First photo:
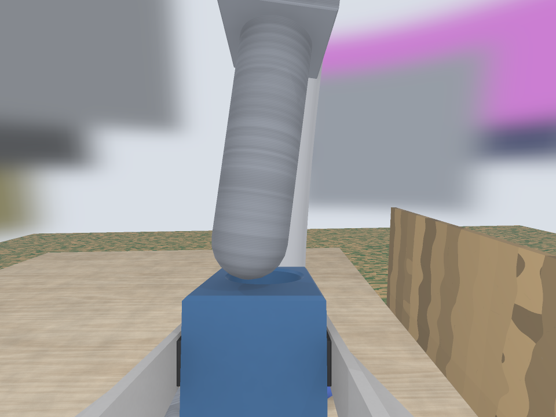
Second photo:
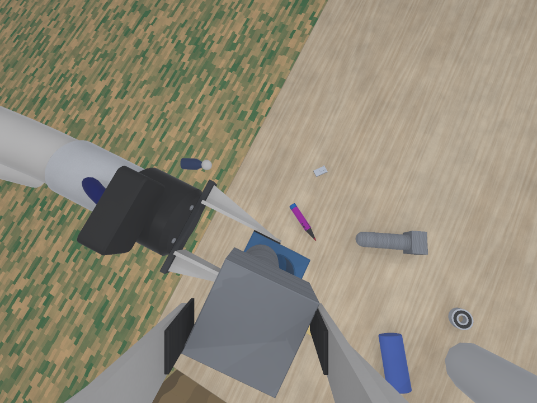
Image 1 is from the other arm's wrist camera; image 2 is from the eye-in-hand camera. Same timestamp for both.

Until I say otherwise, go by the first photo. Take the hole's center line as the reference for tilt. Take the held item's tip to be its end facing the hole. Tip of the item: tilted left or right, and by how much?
Left by 7°

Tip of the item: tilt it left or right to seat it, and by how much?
Right by 7°

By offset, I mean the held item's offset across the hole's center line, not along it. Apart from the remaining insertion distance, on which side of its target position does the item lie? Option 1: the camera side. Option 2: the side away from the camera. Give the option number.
1

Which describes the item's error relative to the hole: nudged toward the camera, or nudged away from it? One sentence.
It's nudged toward the camera.

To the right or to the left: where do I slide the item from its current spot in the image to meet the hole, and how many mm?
To the right, 8.1 mm

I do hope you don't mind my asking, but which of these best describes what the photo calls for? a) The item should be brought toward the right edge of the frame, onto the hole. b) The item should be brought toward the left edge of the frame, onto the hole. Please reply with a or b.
a

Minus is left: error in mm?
-8.1 mm
